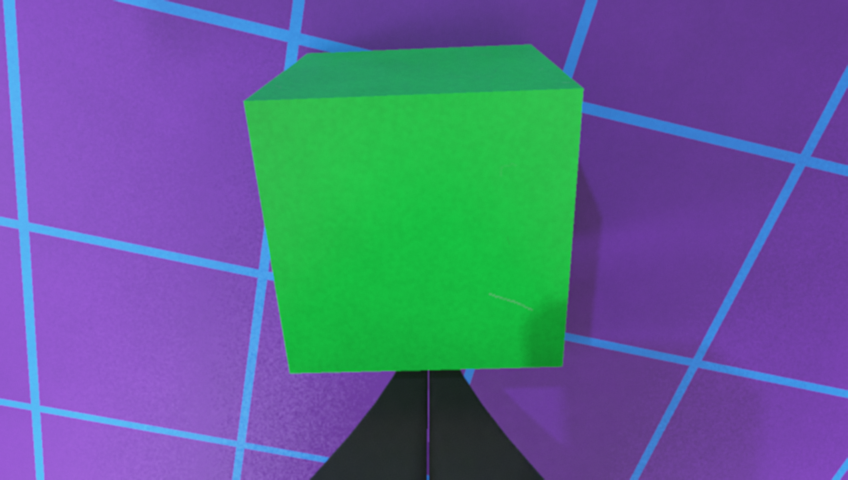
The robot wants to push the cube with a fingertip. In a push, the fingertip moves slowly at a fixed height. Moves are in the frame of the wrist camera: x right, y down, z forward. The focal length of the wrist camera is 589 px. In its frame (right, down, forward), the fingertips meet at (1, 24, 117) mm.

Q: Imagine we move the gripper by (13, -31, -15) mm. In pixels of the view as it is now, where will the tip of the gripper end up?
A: (503, 198)

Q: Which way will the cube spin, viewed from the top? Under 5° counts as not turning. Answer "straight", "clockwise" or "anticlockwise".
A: anticlockwise
